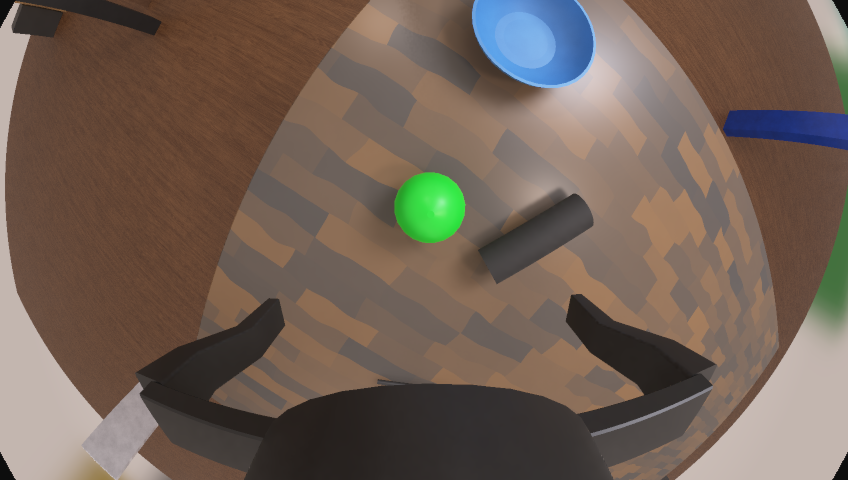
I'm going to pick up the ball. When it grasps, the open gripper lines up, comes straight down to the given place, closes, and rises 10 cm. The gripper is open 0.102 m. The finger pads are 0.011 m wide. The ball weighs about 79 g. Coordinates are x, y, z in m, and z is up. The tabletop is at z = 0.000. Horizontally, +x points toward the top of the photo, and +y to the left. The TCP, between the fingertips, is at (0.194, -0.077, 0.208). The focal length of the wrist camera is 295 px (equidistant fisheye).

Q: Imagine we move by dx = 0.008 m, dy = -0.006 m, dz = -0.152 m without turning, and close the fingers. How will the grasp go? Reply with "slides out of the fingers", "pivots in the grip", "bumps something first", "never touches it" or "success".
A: slides out of the fingers

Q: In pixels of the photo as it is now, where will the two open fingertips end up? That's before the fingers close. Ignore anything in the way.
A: (368, 211) and (492, 209)

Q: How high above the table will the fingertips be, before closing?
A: 0.056 m

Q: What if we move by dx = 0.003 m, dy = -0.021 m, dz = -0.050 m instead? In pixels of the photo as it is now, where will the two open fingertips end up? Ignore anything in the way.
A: (362, 259) and (562, 255)

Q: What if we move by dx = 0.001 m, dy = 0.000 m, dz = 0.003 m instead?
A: (278, 313) and (571, 309)

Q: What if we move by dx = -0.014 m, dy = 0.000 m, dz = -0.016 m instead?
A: (303, 324) and (546, 320)

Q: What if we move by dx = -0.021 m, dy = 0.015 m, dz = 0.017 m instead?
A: (242, 380) and (533, 389)

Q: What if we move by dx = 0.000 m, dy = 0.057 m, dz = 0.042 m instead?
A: (111, 349) and (396, 411)

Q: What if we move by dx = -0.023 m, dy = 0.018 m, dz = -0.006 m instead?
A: (262, 348) and (508, 354)

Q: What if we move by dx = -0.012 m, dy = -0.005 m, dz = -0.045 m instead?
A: (332, 290) and (534, 286)
